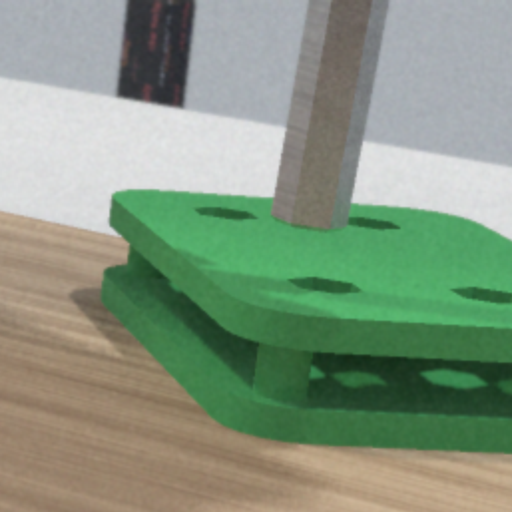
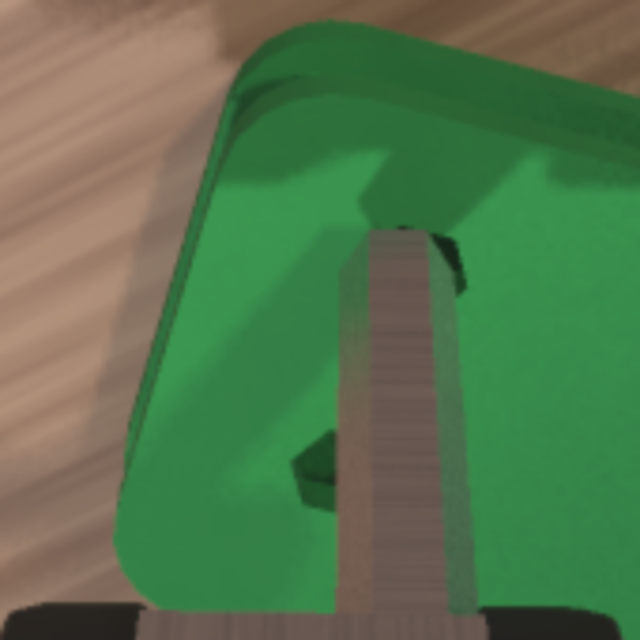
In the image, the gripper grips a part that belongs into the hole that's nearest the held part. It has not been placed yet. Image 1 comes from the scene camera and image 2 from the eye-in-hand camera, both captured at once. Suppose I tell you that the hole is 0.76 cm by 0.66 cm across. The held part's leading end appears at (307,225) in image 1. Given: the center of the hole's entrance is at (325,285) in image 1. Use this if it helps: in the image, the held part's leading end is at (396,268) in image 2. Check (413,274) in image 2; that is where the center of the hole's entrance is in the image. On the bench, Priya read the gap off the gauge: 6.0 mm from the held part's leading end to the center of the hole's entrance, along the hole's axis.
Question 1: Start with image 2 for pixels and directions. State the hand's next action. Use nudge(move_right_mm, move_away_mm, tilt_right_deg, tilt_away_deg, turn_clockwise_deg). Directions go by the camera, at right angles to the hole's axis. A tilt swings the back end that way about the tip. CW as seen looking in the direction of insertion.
nudge(1.1, 4.0, 1, -3, 15)
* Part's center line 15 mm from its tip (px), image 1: (337,61)
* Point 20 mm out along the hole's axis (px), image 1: (355,71)
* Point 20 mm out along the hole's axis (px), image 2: (425,449)
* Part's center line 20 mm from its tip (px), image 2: (402,468)
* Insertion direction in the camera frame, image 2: [-0.01, -0.44, 0.90]
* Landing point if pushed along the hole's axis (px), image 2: (393,222)
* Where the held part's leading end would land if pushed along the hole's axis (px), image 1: (299,288)
